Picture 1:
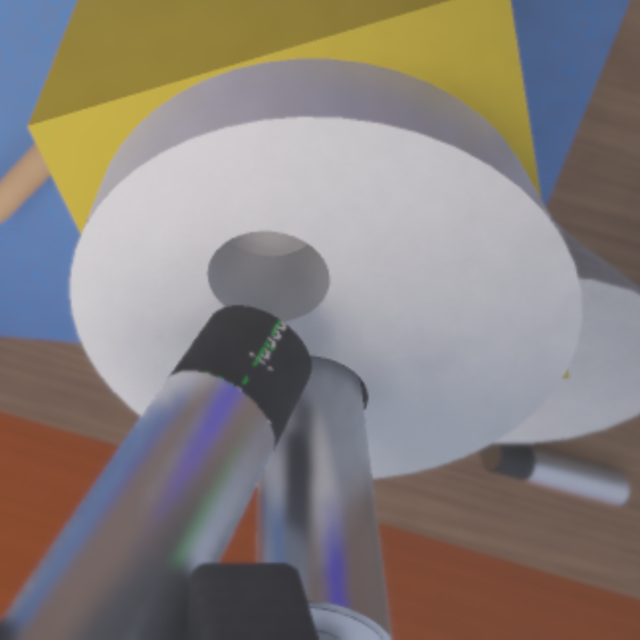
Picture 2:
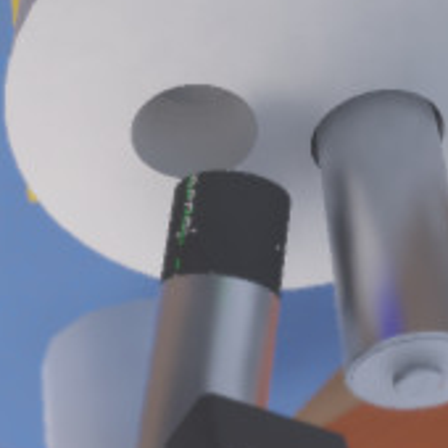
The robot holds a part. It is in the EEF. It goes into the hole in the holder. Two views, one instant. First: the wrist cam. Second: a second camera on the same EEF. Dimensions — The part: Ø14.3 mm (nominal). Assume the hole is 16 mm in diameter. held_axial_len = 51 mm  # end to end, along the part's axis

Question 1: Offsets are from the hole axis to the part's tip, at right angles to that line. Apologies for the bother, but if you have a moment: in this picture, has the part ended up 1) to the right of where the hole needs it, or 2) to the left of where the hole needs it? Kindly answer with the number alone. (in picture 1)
2

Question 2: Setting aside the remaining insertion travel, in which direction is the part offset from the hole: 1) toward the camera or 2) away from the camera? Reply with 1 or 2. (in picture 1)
2

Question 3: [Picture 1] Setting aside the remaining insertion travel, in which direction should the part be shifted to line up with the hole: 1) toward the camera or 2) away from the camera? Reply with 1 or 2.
1

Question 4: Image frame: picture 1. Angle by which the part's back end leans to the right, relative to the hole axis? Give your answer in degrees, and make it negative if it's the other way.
-20
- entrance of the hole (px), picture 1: [267, 278]
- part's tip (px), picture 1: [257, 348]
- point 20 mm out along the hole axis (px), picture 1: [264, 391]
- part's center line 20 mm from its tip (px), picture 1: [190, 460]
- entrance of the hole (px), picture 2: [193, 134]
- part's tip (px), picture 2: [232, 195]
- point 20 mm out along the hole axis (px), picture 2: [195, 256]
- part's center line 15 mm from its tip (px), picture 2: [216, 309]
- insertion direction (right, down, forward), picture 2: [0.07, -0.82, 0.57]
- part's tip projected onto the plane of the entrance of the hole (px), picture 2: [230, 150]
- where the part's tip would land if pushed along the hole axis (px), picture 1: [258, 307]
